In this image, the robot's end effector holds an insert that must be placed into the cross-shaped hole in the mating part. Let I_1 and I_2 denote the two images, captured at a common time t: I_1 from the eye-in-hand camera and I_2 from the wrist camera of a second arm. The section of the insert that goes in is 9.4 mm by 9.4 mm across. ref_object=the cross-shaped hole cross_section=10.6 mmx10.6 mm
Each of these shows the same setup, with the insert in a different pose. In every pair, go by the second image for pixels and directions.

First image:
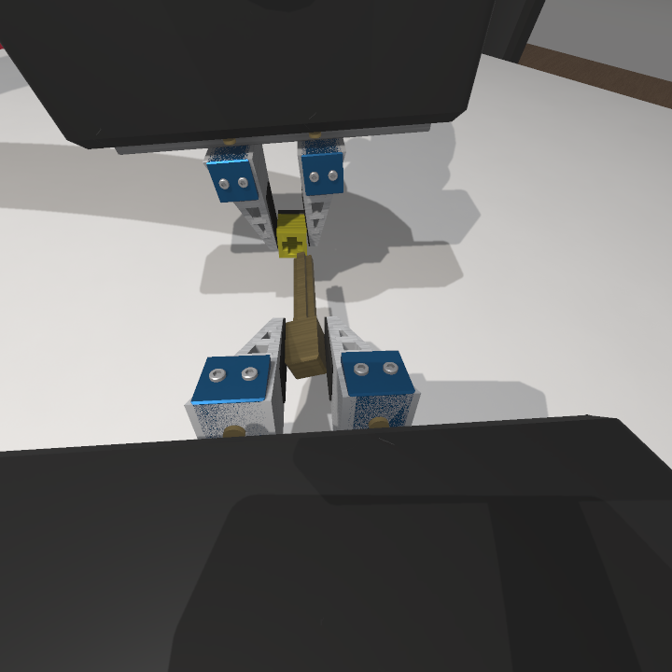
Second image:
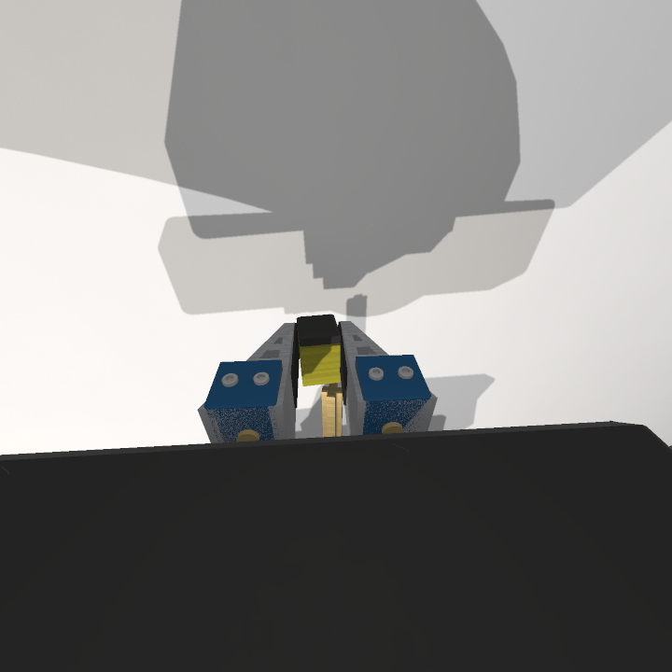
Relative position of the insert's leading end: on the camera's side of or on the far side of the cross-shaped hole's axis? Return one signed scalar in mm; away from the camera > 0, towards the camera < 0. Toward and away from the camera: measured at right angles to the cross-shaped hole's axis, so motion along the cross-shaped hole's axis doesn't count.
1.0

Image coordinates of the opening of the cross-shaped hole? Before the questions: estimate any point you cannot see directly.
[319, 372]

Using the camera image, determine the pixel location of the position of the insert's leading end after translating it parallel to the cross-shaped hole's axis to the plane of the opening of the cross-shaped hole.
[332, 370]

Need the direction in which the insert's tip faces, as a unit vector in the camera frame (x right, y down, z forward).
[0.00, -0.83, -0.56]

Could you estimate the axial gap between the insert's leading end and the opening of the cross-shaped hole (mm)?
10.9

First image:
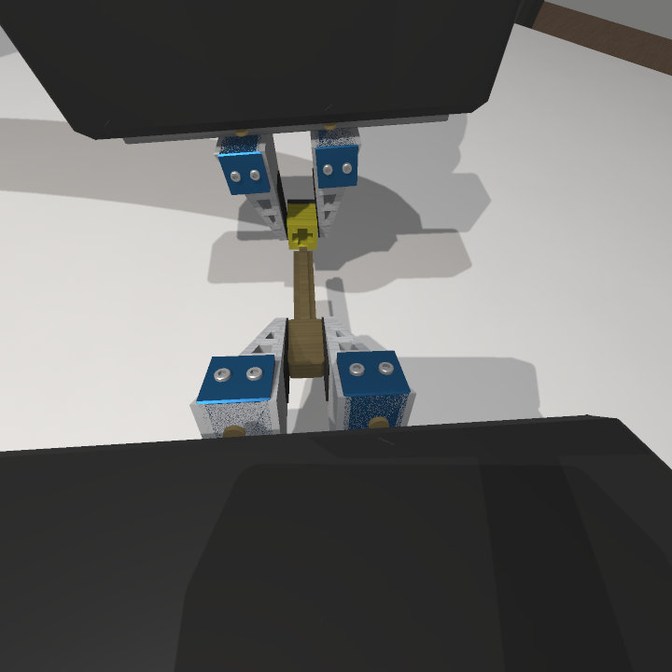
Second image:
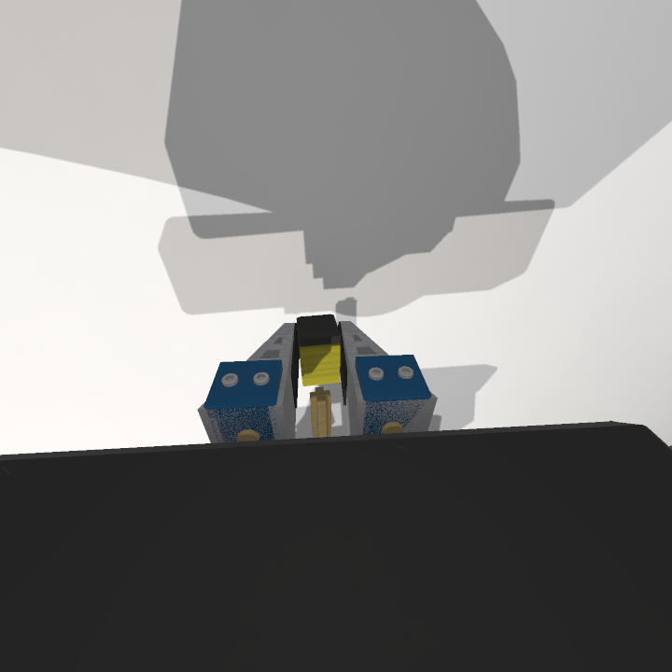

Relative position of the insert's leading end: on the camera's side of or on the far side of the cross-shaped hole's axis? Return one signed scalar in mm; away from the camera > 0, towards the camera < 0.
0.0

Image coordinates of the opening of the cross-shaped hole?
[319, 372]

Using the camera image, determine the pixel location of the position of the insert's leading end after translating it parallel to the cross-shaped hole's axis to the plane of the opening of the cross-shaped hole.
[319, 372]

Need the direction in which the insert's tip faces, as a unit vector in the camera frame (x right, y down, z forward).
[0.00, -0.83, -0.56]

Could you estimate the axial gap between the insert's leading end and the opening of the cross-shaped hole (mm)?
12.5

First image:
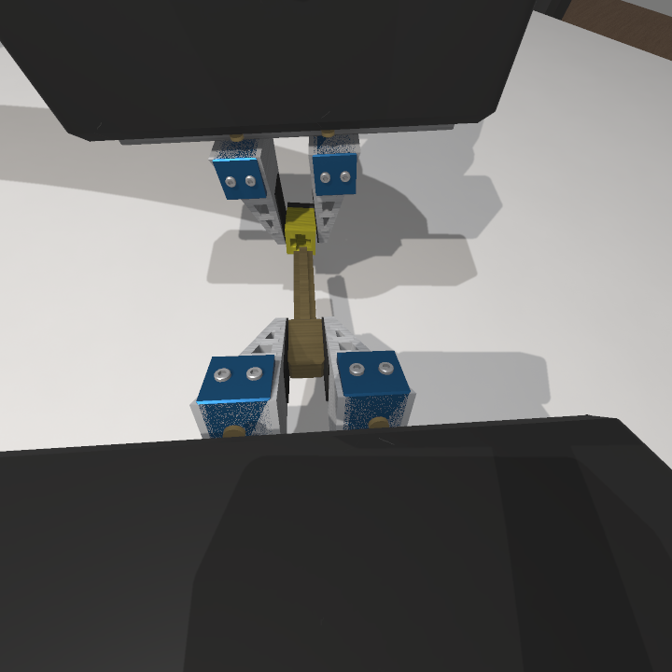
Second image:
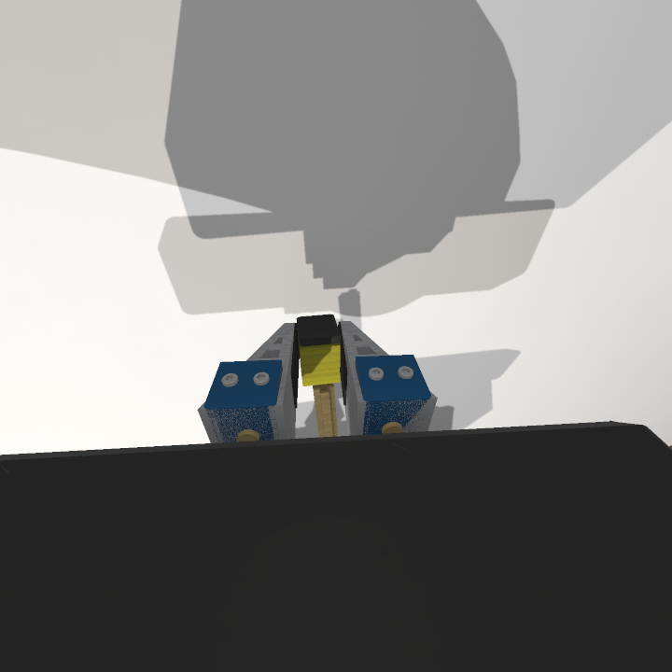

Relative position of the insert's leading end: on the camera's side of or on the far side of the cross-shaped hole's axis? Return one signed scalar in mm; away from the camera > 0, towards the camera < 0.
0.3

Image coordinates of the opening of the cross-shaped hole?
[319, 372]

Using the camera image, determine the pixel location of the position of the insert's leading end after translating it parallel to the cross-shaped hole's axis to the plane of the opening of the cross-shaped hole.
[322, 371]

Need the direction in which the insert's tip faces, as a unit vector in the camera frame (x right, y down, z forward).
[-0.05, -0.84, -0.54]

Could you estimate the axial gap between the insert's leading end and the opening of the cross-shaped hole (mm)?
7.6

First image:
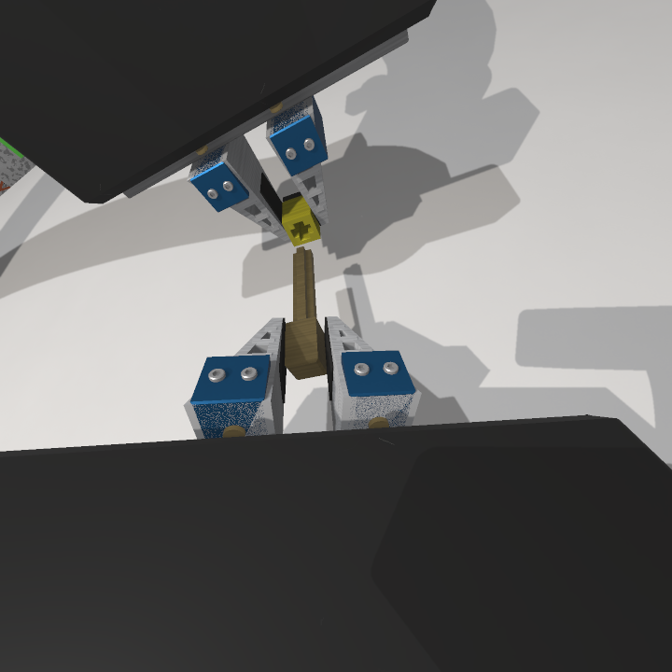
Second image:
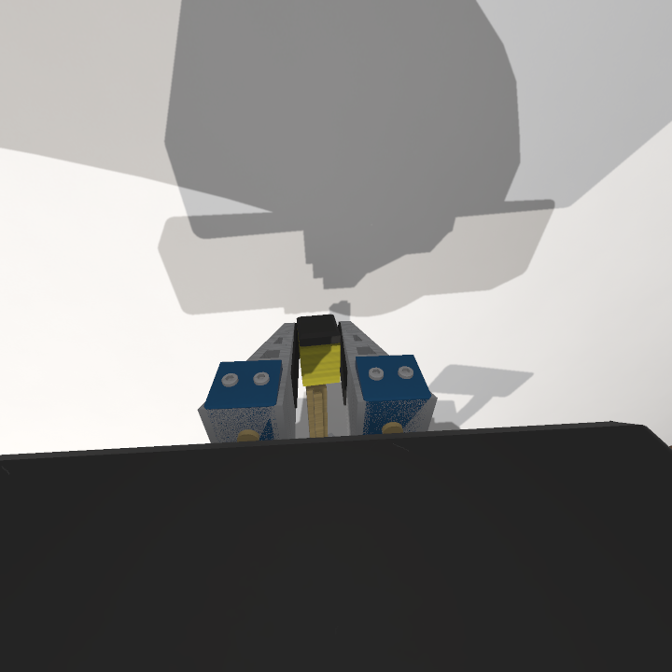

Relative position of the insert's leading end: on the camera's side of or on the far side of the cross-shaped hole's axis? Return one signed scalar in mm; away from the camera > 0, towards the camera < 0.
4.2

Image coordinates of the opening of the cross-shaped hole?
[319, 372]

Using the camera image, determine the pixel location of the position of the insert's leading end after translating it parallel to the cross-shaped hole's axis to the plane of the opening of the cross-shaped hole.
[315, 366]

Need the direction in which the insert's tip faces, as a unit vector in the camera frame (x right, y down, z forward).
[0.00, -0.83, -0.56]

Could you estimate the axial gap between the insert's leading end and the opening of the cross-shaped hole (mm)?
11.8

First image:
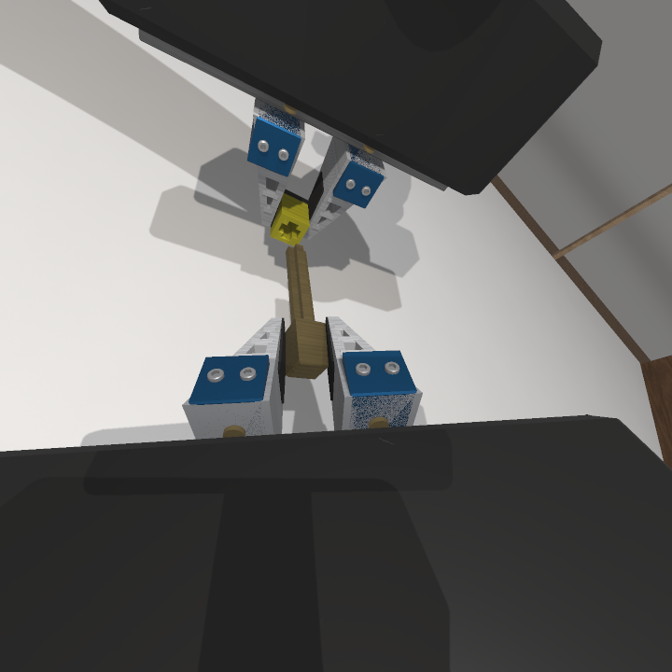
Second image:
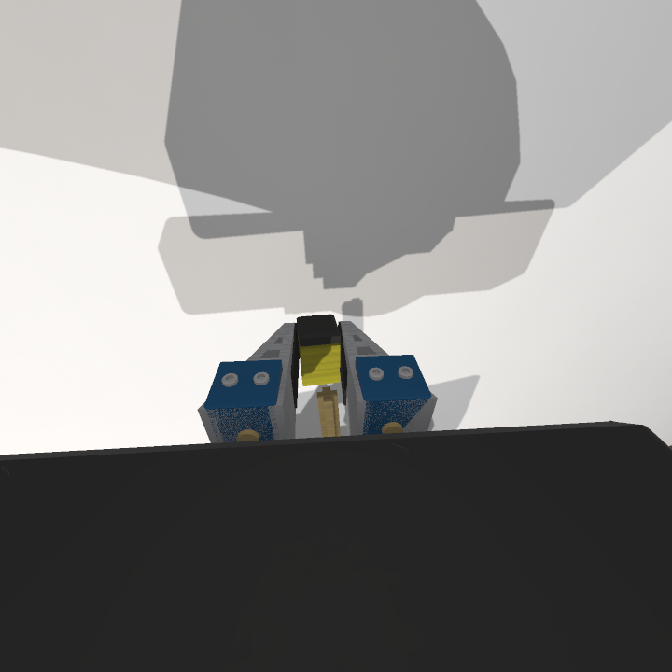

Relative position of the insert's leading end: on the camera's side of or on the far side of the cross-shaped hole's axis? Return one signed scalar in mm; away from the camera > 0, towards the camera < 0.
0.5

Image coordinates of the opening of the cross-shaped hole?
[319, 372]

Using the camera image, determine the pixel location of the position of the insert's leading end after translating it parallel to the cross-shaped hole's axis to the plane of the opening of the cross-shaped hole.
[326, 371]

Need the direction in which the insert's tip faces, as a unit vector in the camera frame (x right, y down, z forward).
[-0.05, -0.82, -0.57]

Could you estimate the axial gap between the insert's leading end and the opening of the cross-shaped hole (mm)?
13.1
